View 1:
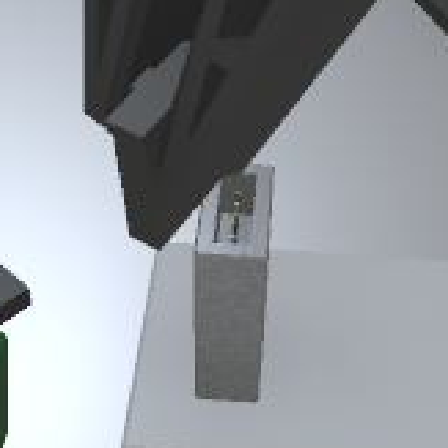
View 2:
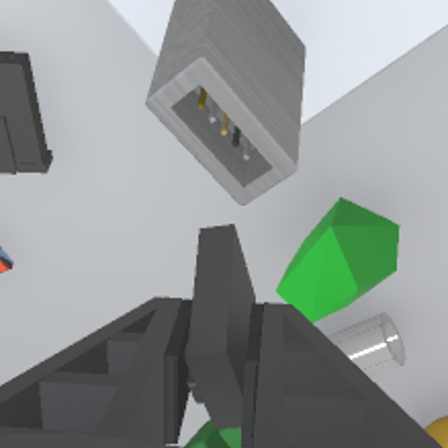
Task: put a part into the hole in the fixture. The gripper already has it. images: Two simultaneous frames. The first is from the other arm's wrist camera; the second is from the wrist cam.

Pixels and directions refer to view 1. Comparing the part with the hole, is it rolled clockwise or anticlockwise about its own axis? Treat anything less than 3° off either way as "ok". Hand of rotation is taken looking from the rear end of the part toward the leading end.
Clockwise
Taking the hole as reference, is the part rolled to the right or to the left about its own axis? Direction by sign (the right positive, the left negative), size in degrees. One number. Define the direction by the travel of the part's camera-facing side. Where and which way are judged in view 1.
-28
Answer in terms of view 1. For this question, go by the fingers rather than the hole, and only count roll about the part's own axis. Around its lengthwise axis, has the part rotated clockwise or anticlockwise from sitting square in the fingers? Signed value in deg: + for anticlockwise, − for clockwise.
13
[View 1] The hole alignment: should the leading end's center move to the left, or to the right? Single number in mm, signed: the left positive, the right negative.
-8.6
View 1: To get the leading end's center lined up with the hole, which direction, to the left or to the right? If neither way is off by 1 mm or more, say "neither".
Right
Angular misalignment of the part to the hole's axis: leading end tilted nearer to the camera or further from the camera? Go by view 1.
Further
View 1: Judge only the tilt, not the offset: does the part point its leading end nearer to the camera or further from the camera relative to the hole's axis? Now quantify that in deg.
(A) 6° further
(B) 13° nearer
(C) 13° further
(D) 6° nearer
A
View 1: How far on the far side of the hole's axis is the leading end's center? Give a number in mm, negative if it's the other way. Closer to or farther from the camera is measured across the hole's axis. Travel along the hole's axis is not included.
-11.1
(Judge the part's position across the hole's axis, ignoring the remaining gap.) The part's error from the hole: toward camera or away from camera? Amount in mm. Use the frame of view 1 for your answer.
Toward camera, 11.1 mm.
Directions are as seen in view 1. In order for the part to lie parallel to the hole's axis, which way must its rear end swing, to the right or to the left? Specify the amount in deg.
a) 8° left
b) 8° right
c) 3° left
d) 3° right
d
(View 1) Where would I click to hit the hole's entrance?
(235, 206)
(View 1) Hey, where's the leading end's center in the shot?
(176, 208)
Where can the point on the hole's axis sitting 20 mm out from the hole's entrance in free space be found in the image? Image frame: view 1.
(238, 103)
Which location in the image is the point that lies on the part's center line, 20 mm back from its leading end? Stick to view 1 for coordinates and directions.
(165, 104)
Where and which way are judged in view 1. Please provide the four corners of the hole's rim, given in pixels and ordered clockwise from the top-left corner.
(222, 171), (257, 173), (250, 245), (213, 242)
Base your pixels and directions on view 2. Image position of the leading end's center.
(229, 263)
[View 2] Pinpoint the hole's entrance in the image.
(223, 138)
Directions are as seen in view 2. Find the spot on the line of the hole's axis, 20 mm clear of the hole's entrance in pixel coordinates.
(207, 227)
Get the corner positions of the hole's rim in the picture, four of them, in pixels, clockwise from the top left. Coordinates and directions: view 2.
(170, 107), (199, 84), (273, 168), (243, 187)
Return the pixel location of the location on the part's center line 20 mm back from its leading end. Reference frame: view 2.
(221, 374)
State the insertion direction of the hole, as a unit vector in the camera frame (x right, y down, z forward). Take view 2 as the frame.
[0.10, -0.78, 0.62]
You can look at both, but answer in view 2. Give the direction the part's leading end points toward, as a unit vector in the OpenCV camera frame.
[0.06, -0.84, 0.54]
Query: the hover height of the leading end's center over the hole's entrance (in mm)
10.1 mm
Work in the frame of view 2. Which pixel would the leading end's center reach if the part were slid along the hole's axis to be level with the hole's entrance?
(235, 220)
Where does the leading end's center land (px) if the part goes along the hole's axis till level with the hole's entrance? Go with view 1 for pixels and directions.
(177, 258)
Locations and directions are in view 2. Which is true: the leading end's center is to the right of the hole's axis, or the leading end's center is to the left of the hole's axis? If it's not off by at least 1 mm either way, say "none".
Right
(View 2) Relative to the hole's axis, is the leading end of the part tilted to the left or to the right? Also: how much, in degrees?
Left, 3°
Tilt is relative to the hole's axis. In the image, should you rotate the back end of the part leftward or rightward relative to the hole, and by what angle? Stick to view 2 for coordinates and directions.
Leftward, 3°
